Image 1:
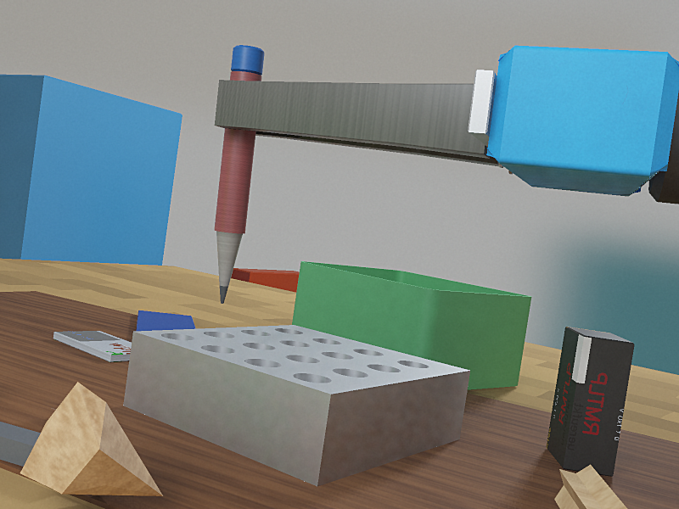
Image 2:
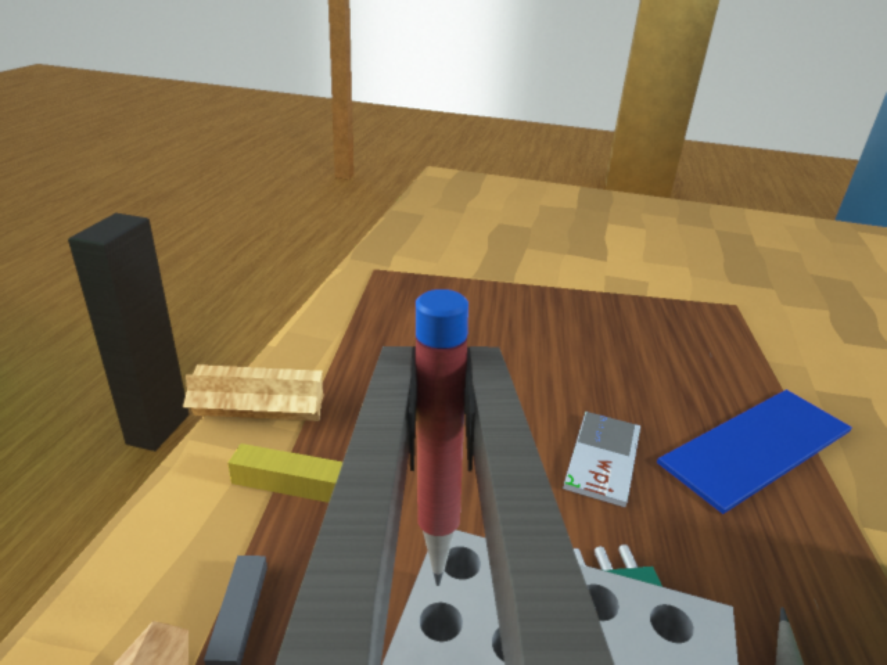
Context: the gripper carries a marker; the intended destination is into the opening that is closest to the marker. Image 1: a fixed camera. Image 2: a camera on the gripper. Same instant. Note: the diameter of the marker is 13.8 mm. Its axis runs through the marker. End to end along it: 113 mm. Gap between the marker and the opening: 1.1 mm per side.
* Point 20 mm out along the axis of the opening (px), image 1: (224, 305)
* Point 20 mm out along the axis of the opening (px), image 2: (444, 587)

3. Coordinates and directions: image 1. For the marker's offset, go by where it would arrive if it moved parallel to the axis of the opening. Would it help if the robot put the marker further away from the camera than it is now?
Yes

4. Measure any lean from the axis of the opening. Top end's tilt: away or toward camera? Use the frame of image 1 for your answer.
toward

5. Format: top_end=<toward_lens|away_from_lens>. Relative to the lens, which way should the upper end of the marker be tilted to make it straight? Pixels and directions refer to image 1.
top_end=away_from_lens
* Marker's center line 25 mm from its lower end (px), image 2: (438, 535)
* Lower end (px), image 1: (222, 303)
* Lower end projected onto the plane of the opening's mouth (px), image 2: (435, 620)
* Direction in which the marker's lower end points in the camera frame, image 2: [-0.01, 0.85, 0.52]
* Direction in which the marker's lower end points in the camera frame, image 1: [-0.12, 0.99, 0.07]
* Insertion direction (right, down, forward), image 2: [-0.05, 0.84, 0.54]
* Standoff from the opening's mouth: 21.2 mm
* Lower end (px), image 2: (437, 584)
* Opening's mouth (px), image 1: (218, 349)
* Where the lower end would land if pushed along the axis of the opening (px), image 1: (215, 349)
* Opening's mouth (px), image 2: (441, 621)
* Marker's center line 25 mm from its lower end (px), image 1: (227, 248)
